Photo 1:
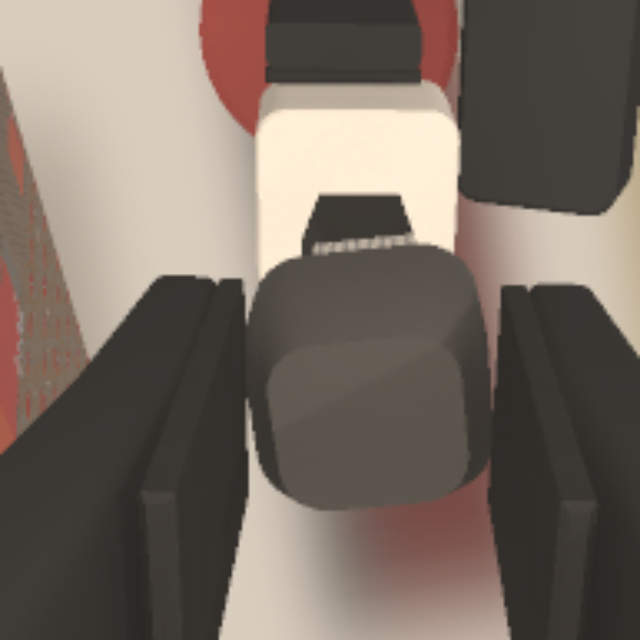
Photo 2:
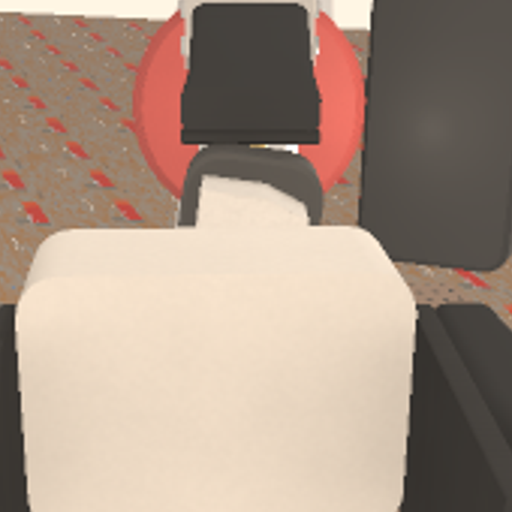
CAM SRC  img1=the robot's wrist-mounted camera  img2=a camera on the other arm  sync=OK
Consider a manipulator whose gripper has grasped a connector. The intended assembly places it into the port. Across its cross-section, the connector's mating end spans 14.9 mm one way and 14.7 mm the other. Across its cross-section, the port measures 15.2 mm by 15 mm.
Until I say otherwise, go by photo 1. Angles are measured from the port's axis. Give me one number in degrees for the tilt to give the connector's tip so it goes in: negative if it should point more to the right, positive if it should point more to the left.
+2.4°
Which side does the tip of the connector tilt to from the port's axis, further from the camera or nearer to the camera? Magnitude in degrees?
4.6° further
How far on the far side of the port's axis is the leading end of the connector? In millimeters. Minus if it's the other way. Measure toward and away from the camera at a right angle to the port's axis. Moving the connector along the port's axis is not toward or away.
-7.2
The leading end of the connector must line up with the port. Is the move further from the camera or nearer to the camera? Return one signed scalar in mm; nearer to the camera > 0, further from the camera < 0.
-7.2
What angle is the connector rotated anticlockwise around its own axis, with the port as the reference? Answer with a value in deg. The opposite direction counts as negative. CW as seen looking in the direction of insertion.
7.5
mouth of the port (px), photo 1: [358, 248]
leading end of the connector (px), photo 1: [371, 305]
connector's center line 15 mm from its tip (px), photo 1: [370, 359]
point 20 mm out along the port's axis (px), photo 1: [364, 309]
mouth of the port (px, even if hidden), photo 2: [204, 345]
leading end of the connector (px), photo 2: [248, 251]
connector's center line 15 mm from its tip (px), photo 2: [248, 228]
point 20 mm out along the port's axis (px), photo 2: [198, 287]
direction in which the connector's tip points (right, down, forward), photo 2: [-0.03, 0.34, -0.94]
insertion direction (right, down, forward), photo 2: [0.05, 0.39, -0.92]
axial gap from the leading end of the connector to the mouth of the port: 35.1 mm
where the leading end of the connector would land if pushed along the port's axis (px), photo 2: [272, 342]
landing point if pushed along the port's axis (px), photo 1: [360, 196]
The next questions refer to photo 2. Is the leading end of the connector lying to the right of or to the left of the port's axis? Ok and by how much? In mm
7.2 mm right
